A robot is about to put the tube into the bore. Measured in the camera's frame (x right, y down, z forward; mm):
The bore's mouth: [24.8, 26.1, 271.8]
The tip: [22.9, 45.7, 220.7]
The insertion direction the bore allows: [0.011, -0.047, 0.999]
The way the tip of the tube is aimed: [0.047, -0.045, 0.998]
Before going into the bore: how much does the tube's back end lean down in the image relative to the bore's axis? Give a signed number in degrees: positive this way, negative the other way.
0
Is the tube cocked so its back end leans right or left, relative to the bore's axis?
left
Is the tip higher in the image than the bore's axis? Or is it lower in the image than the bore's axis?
lower
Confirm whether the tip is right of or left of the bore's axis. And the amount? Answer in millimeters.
1 mm left
